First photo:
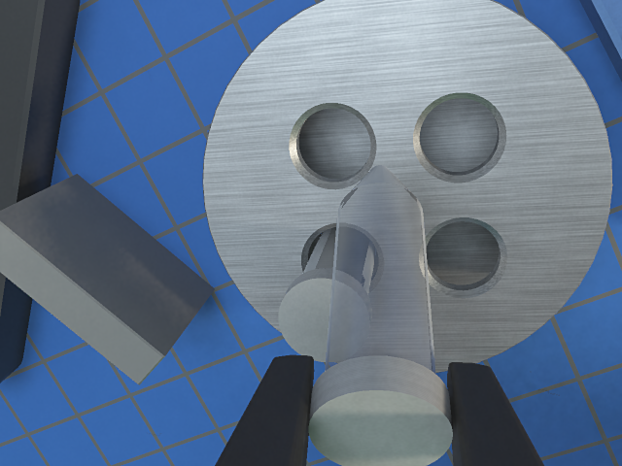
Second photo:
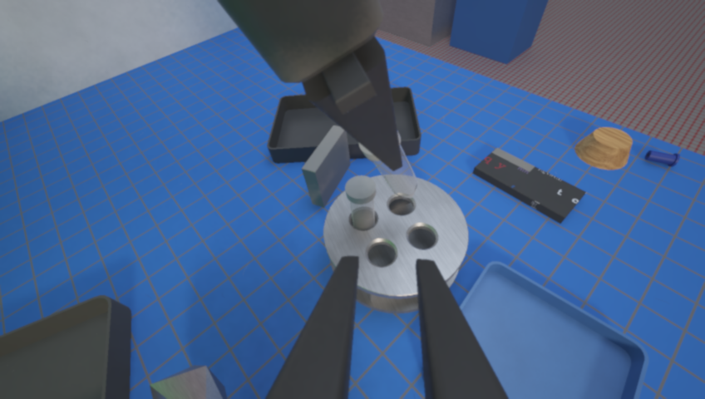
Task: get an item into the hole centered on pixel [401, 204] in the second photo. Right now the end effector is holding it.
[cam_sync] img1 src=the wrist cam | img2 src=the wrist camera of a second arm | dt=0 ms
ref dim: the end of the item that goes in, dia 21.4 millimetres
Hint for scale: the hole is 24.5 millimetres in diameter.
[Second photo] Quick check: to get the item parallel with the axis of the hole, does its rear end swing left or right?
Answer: Right
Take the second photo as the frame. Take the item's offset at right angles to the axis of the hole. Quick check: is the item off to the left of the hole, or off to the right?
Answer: It's off to the right.
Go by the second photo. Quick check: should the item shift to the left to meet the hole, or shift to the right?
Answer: It should shift to the left.
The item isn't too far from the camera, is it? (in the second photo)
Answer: No, it isn't.
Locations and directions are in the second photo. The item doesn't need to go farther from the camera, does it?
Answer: Yes, it does.
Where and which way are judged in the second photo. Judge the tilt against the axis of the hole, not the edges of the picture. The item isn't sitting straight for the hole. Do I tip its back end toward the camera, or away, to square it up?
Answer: Away
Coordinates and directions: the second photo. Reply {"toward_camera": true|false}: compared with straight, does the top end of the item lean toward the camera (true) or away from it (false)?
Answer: {"toward_camera": true}
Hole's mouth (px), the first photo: [332, 146]
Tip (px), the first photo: [380, 173]
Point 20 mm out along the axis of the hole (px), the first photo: [323, 160]
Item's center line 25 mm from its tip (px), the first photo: [379, 231]
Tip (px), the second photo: [410, 195]
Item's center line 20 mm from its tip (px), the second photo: [404, 184]
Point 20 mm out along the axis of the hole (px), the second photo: [402, 190]
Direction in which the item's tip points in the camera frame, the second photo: [0.41, 0.43, 0.80]
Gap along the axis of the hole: 33 mm
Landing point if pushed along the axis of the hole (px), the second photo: [408, 217]
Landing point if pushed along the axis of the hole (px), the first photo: [386, 149]
